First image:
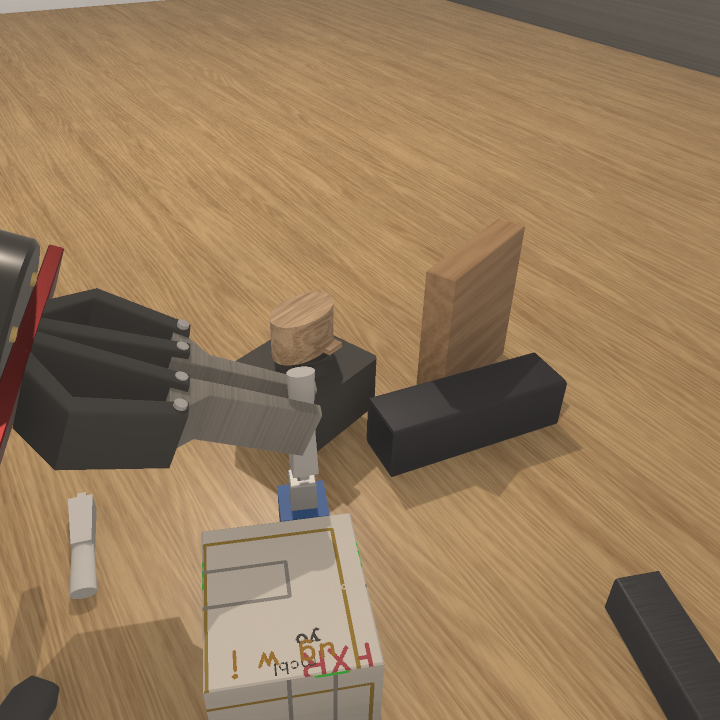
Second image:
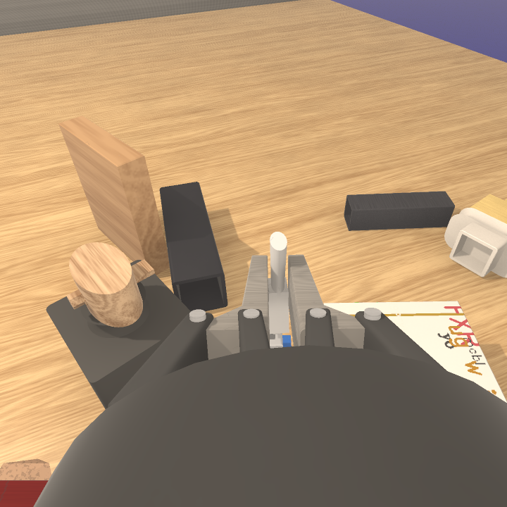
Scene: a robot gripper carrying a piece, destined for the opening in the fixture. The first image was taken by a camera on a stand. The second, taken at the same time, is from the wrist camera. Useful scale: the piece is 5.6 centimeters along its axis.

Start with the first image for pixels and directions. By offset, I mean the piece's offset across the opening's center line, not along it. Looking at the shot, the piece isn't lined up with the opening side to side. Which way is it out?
Right
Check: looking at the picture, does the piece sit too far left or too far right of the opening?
Too far right
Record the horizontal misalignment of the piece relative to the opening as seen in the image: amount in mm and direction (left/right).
1 mm right
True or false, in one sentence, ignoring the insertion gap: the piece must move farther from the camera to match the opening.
True, it must move farther from the camera.
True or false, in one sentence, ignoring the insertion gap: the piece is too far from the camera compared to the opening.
False, it is not too far from the camera.
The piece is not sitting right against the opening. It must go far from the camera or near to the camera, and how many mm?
Far from the camera, by 3 mm.
